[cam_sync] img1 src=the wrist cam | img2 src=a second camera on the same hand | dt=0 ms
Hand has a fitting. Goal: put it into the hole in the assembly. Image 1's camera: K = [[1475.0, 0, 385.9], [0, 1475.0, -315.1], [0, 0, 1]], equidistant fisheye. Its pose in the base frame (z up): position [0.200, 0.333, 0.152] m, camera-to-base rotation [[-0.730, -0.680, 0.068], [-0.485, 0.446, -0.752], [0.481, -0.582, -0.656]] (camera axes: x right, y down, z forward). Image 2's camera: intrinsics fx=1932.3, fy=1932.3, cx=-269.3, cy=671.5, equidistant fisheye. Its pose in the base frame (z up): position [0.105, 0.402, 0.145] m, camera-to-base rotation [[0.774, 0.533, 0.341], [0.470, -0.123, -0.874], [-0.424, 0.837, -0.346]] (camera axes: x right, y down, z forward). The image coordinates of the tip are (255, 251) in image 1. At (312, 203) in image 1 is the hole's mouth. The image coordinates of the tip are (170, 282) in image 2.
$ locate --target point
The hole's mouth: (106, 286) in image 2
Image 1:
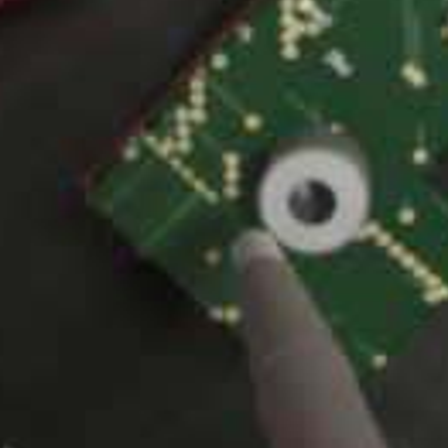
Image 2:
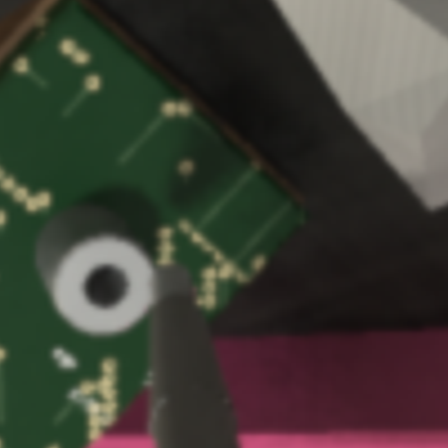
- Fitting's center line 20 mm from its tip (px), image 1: (279, 318)
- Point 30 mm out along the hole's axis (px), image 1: (293, 294)
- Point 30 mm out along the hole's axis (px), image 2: (173, 396)
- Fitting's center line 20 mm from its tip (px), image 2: (182, 355)
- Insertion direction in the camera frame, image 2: [-0.03, -0.51, 0.86]
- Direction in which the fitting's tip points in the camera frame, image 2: [0.15, -0.51, 0.85]
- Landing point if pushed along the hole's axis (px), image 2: (152, 258)
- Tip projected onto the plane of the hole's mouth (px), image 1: (262, 229)

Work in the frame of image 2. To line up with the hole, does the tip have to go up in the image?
No

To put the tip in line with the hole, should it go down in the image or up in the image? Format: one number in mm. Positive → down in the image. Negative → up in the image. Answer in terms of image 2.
3.2

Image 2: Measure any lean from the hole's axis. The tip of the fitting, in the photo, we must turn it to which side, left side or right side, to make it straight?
left

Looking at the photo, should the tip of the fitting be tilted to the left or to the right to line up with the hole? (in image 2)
To the left.

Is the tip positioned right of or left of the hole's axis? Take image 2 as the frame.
Right

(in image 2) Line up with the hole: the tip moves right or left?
Left

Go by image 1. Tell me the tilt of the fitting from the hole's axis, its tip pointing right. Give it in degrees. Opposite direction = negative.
-10

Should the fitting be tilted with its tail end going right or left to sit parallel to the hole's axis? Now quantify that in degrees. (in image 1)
10° left
